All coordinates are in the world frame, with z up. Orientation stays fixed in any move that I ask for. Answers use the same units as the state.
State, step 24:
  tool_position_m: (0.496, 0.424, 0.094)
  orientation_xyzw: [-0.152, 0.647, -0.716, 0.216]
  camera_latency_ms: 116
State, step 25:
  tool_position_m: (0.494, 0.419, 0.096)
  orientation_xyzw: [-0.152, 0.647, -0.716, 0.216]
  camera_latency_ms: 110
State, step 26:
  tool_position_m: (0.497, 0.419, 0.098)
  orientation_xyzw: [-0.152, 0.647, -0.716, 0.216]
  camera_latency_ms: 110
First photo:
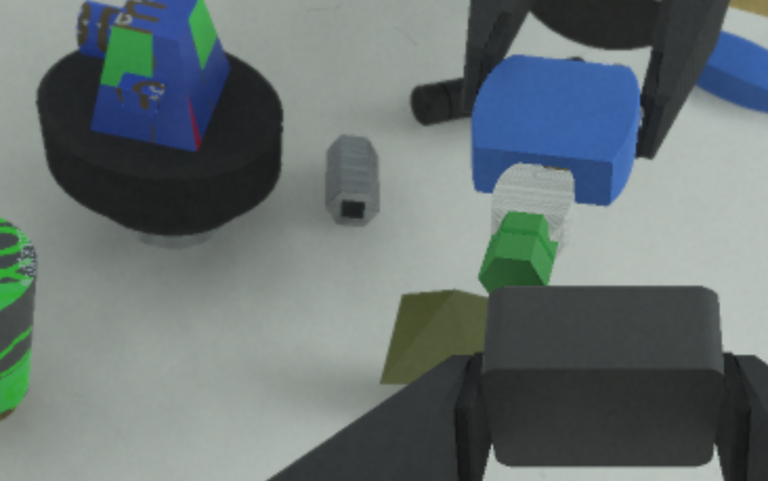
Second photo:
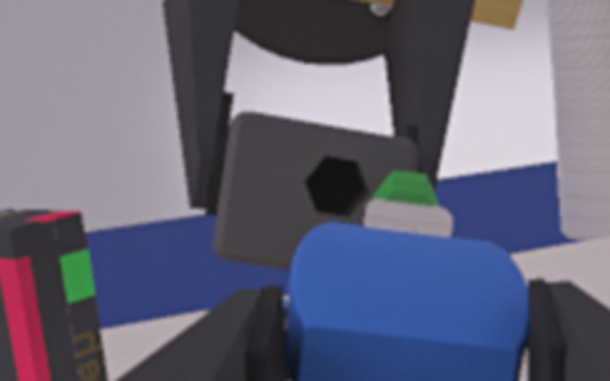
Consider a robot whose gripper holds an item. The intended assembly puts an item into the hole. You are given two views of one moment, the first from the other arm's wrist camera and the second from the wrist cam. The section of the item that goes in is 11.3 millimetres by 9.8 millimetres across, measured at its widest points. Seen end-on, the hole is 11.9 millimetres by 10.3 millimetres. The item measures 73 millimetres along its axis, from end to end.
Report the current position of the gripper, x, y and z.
(0.497, 0.419, 0.098)

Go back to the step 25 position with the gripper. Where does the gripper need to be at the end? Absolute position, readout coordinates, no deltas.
(0.494, 0.419, 0.096)

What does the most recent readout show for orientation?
[-0.152, 0.647, -0.716, 0.216]
